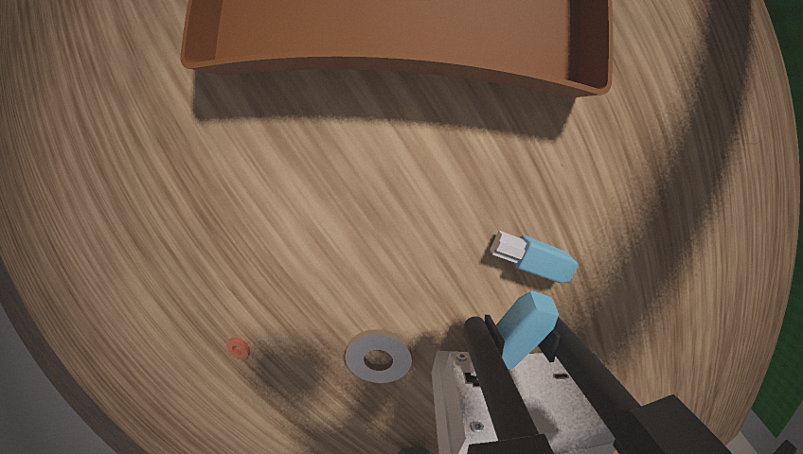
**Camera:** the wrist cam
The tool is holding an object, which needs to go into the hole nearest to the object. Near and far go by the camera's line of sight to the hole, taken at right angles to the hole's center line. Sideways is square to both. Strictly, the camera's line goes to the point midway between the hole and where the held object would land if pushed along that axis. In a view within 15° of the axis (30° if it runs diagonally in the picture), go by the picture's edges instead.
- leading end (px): (480, 371)
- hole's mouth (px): (477, 377)
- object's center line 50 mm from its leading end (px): (543, 304)
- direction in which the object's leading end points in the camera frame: [-0.36, 0.79, 0.50]
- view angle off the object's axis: 46°
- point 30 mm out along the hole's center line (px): (494, 330)
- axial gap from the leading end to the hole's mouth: 4.6 mm
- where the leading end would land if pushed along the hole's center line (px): (477, 378)
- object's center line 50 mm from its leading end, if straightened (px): (510, 282)
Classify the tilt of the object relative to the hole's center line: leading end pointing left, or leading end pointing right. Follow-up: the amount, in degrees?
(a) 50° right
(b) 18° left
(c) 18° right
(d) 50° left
b
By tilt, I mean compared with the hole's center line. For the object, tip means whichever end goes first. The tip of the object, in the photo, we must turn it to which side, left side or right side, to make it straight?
right
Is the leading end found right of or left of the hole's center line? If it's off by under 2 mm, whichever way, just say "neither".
neither
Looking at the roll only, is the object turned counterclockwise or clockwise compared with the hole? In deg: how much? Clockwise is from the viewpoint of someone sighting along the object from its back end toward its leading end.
0°
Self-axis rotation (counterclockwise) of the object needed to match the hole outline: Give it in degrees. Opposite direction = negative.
0
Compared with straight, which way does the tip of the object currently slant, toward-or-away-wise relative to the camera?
Away from the camera
